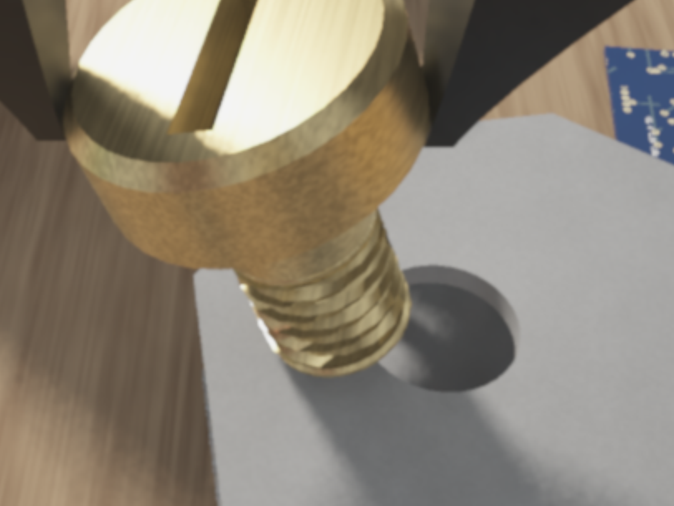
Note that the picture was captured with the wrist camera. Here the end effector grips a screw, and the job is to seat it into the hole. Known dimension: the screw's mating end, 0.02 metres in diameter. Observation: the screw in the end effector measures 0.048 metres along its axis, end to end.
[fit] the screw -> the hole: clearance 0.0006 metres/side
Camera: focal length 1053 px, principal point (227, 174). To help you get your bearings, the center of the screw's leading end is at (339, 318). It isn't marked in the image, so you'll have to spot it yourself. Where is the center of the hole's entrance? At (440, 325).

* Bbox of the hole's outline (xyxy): [362, 265, 520, 392]
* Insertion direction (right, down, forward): [0.03, 0.70, 0.71]
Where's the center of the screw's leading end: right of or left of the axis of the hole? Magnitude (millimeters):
13.4 mm left
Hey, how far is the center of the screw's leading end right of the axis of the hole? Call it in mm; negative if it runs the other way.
-13.4
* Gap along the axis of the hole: 2.8 mm
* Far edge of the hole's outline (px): (445, 265)
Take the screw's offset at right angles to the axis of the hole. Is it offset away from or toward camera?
Toward
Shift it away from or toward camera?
Away
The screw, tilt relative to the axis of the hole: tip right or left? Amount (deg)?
17° right
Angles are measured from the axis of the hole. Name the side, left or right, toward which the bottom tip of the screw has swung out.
right
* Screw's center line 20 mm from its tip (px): (297, 220)
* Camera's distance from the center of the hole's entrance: 14.7 cm
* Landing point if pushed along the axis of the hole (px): (338, 330)
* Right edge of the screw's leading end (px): (406, 316)
